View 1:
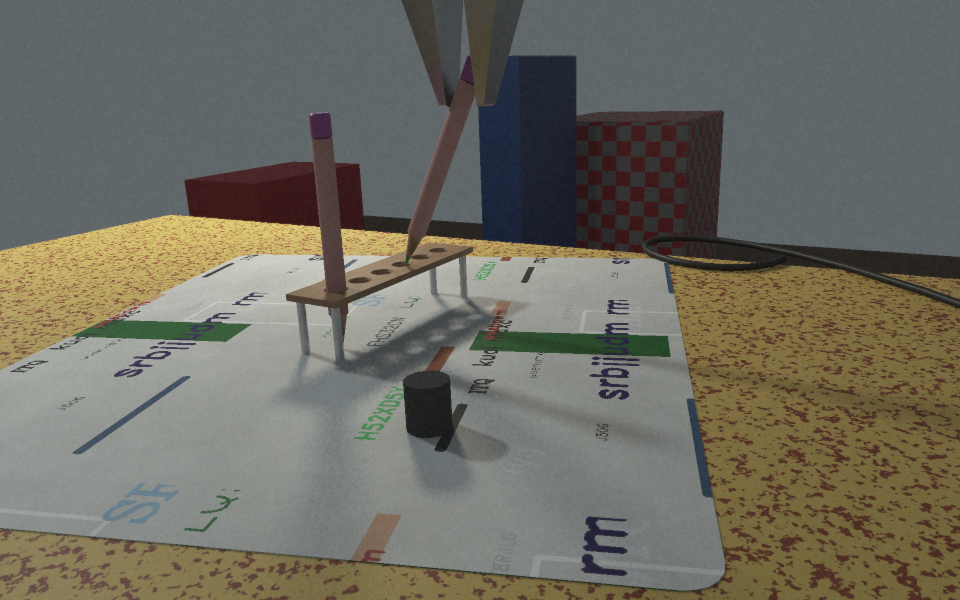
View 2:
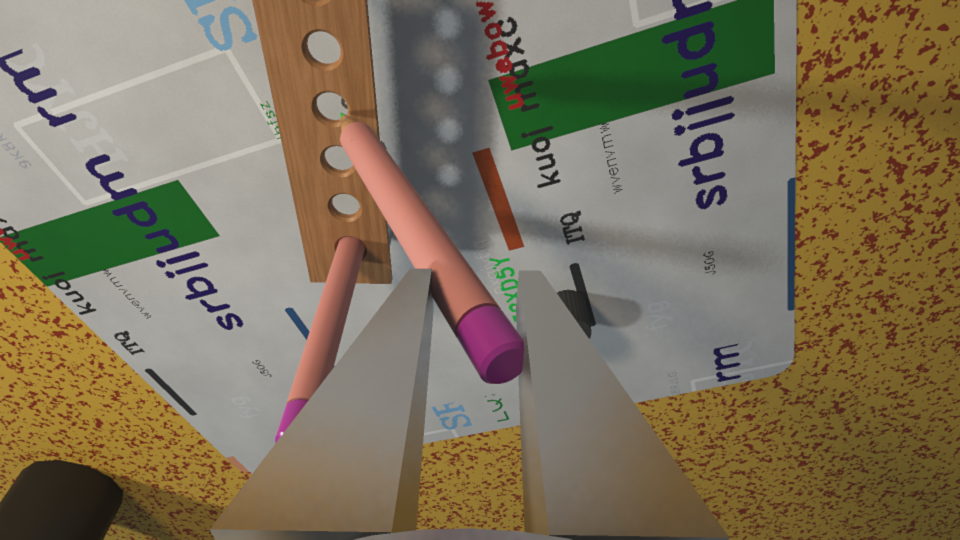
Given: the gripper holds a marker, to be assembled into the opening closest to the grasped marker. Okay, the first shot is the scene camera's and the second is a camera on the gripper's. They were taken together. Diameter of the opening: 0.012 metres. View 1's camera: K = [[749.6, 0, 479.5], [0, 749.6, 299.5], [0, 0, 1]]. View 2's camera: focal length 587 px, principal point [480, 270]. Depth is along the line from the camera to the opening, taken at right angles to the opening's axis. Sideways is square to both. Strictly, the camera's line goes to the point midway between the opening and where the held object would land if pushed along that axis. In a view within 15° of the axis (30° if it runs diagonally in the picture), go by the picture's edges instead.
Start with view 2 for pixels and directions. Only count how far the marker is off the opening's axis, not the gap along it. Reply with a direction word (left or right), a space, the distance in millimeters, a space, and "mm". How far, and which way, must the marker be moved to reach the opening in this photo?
left 3.9 mm
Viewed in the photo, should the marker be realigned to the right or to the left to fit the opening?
Left
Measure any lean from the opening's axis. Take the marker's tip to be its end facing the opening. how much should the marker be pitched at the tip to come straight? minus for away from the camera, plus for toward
+14°
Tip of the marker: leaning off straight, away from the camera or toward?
Away
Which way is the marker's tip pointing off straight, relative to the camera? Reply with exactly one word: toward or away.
away
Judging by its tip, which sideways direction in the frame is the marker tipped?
Left
